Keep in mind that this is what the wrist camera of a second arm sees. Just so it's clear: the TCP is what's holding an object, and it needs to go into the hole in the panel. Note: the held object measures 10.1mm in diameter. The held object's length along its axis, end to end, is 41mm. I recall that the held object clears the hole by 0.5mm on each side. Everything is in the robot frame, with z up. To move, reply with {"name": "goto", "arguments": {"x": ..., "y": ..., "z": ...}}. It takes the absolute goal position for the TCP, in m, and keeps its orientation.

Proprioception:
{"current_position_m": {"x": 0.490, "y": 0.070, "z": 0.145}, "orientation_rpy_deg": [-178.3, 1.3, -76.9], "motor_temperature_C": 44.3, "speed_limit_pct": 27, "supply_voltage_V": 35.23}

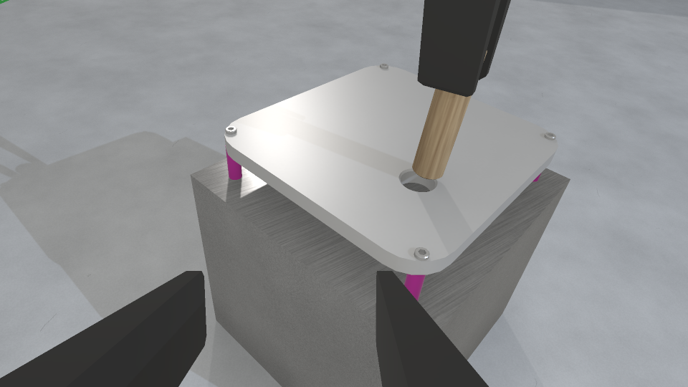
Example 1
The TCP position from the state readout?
{"x": 0.490, "y": 0.070, "z": 0.145}
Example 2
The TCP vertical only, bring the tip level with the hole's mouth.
{"name": "goto", "arguments": {"x": 0.490, "y": 0.070, "z": 0.142}}
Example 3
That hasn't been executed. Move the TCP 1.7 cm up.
{"name": "goto", "arguments": {"x": 0.490, "y": 0.070, "z": 0.162}}
